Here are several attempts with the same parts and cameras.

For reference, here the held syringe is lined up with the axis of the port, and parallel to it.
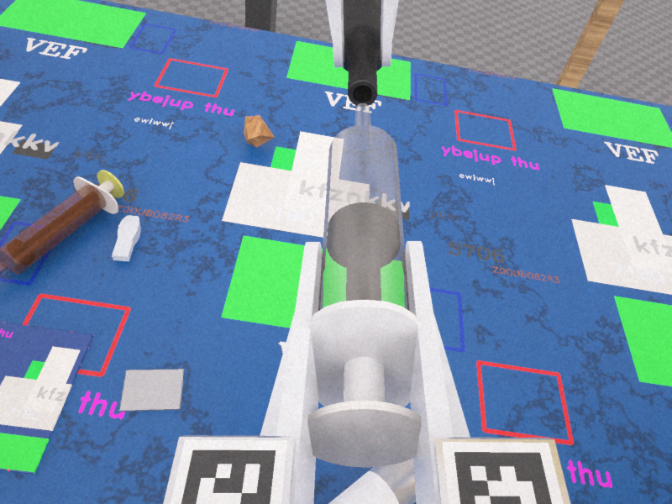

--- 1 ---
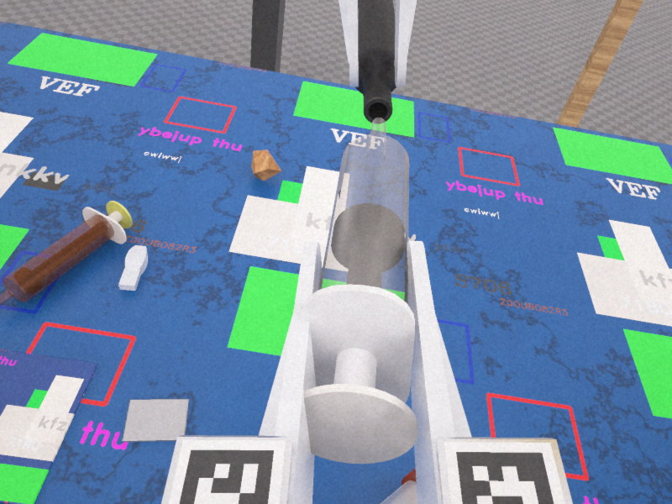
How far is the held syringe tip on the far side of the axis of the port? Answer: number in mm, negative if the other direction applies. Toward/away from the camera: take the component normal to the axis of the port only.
-0.2
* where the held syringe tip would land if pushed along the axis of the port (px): [378, 110]

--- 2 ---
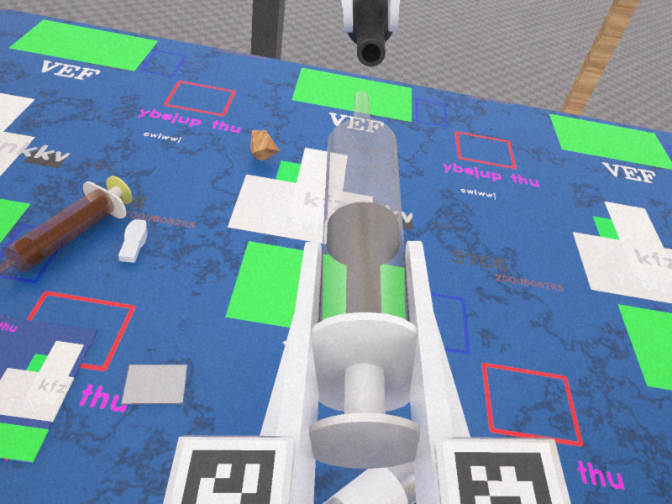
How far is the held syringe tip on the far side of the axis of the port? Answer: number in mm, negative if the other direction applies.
2.9
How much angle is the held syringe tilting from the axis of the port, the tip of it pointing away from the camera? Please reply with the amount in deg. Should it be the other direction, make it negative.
-9
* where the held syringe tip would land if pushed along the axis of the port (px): [361, 61]

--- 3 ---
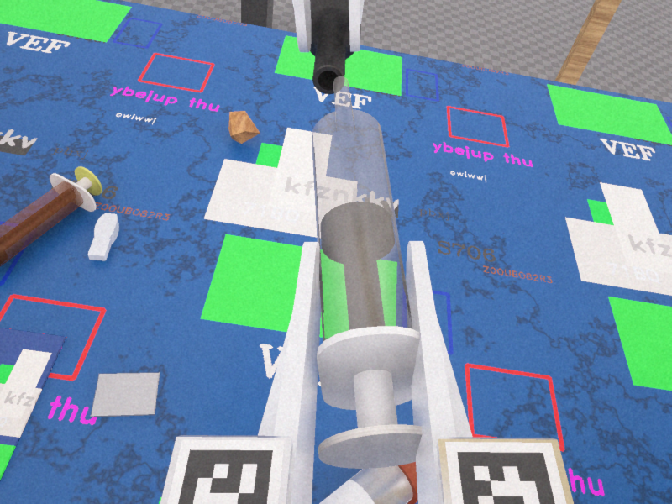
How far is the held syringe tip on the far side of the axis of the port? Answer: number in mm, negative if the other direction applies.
-0.3
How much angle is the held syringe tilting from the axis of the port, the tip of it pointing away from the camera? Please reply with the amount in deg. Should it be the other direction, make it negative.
-8
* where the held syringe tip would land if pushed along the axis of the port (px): [340, 80]

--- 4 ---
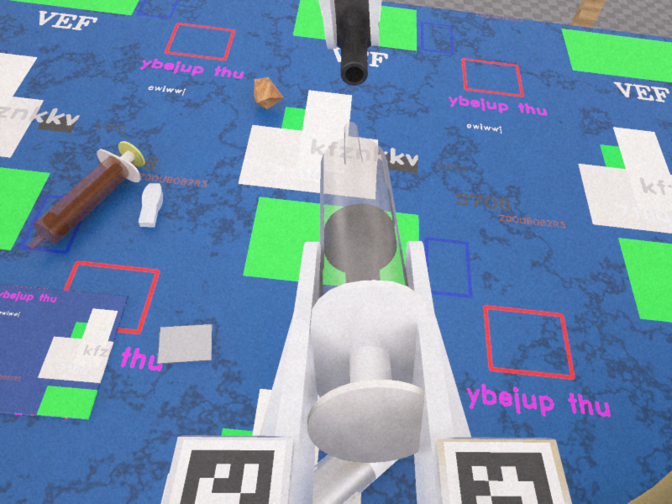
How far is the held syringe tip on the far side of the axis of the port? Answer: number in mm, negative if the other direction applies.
-0.3
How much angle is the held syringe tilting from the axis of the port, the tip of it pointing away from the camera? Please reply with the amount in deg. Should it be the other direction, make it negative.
12
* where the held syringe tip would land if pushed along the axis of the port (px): [351, 73]

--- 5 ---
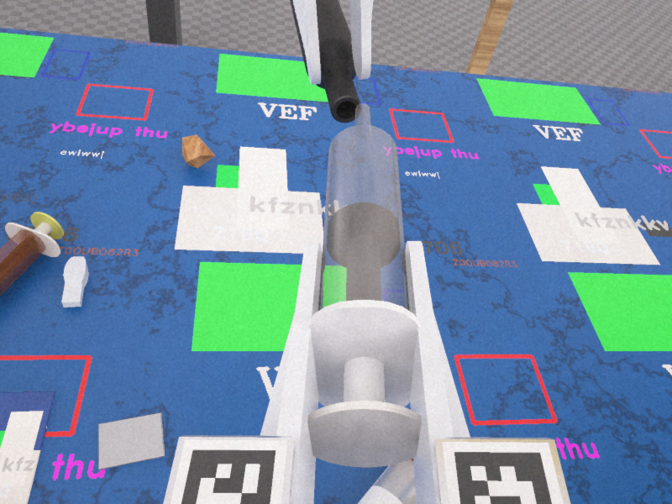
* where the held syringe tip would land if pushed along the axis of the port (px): [362, 108]

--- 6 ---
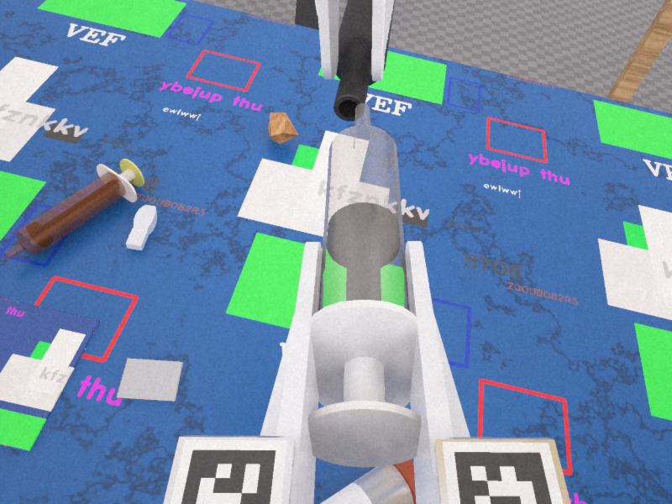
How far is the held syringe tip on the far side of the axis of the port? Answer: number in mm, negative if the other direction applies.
-1.6
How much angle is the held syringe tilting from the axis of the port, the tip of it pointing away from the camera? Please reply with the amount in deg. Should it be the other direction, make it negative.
2
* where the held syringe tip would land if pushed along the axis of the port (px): [363, 107]

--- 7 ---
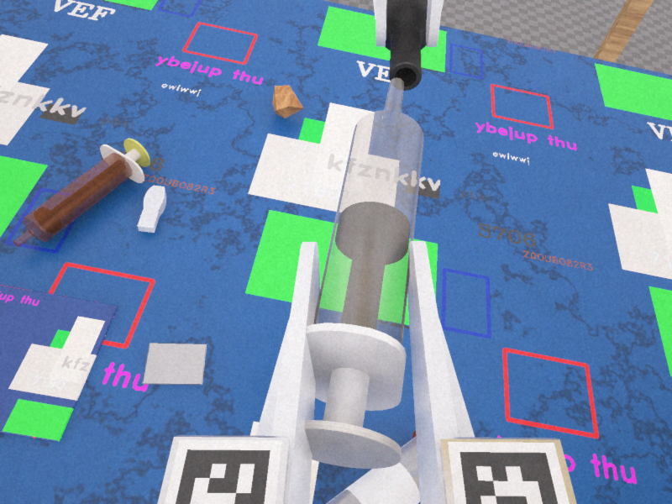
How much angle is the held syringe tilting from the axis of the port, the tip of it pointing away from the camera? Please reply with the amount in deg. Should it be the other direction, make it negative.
-5
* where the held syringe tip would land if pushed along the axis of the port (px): [397, 77]
